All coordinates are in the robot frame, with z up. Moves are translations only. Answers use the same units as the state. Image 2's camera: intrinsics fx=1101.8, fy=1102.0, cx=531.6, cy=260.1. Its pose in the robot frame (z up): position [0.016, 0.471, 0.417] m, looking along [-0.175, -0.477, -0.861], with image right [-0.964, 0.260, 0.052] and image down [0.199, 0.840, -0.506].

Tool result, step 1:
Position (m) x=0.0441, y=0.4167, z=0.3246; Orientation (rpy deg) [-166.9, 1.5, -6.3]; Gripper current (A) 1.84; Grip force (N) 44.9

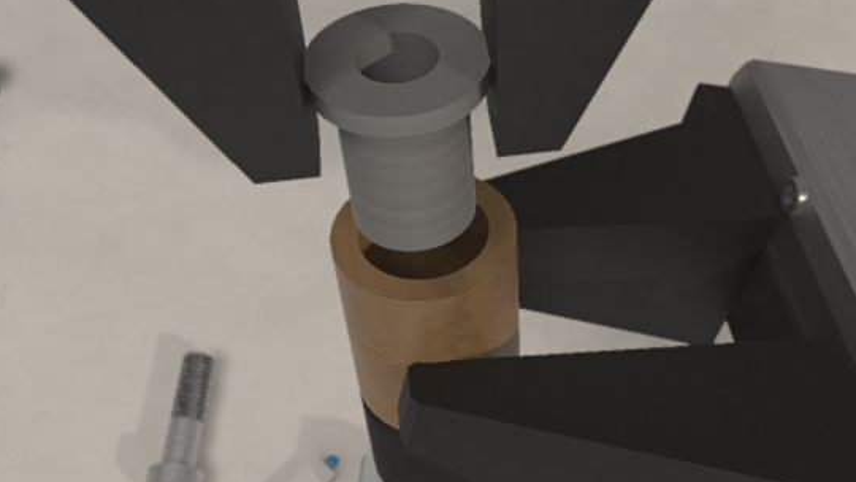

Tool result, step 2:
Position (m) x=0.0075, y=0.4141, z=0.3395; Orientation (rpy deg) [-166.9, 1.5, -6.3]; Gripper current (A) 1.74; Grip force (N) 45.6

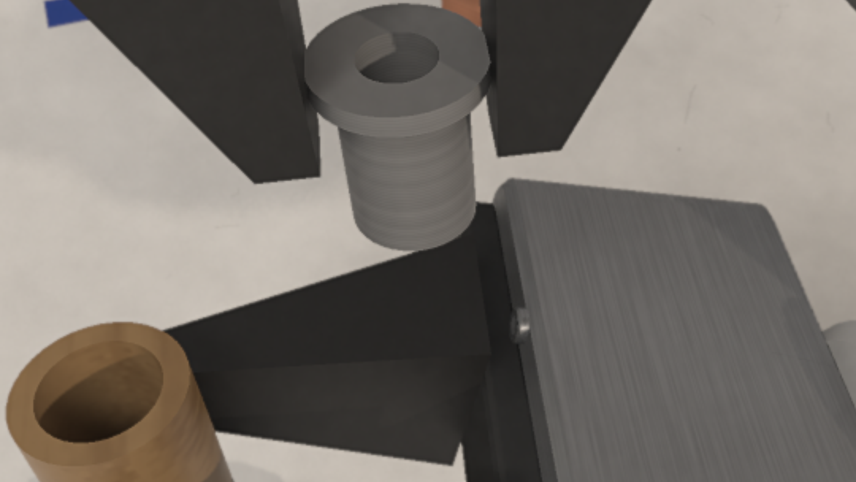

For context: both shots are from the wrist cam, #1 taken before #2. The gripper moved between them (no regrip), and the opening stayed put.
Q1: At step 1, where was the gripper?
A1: x=0.0441, y=0.4167, z=0.3246
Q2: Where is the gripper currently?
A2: x=0.0075, y=0.4141, z=0.3395
